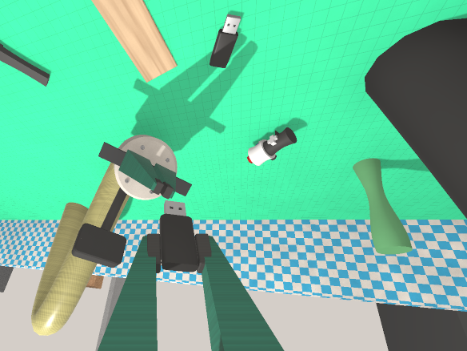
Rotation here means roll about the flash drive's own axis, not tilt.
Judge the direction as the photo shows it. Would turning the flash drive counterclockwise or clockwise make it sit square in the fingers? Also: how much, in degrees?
counterclockwise, 11°
